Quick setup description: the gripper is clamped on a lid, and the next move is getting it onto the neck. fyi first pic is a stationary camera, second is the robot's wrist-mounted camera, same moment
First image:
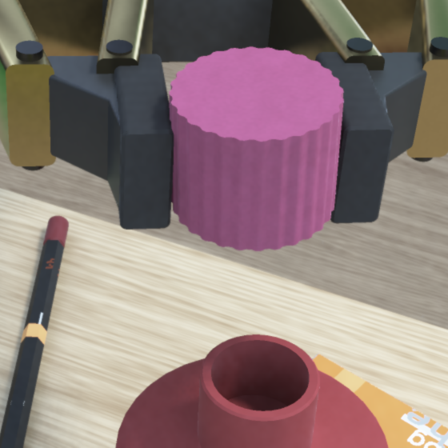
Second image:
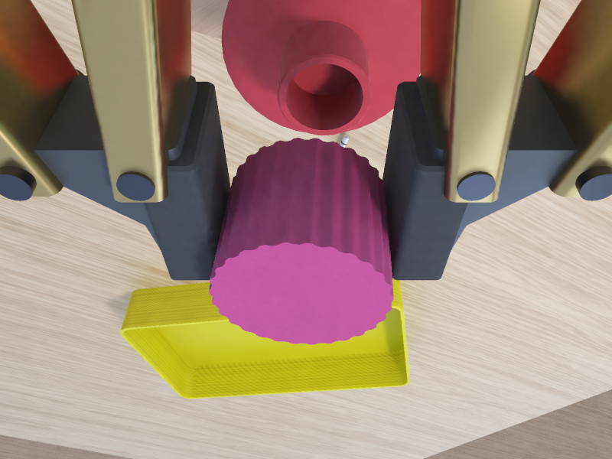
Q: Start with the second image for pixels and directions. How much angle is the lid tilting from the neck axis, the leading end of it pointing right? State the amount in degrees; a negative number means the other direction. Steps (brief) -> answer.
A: Leading end at [308, 198]
20 mm back along its center line: [301, 294]
If it were straight, that would be at [305, 294]
The difference has a component of 4.7 px left
At about 6.7 px/mm, that's 4.7 / 6.7 = 0.7 mm
Its tail end leans asin(0.7 / 20) = 2° that way, so its leading end points right
Answer: 2
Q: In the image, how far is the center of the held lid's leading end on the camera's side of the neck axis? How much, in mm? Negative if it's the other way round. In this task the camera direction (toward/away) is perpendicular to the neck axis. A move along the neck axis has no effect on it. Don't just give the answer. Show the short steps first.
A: The second image: leading end at [308, 198], neck at [324, 98]
The first image: leading end at [252, 198], neck at [260, 374]
Let g be the gap along the axis, d the offset away from the second image's camera, and s the offset to the right in the second image
s ≈ -3.0 mm
In the second image it looks 17.0 mm out along the axis: 0.56 g + 0.83 d + 0.02 s = 17.0
In the first image it looks 28.7 mm out along the axis: 0.7 g - 0.69 d + 0.16 s = 28.7
Solving: g = 37.2 mm, d = -4.5 mm
Answer: 4.5
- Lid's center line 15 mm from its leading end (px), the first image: [255, 123]
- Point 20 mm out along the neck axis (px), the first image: [267, 292]
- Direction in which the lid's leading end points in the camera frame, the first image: [0.00, 0.79, 0.62]
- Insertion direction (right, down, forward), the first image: [-0.03, 0.79, 0.61]
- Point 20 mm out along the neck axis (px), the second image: [324, 155]
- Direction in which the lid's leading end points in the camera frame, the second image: [0.06, -0.76, 0.65]
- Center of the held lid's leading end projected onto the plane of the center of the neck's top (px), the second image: [311, 81]
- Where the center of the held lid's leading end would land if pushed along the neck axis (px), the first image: [240, 358]
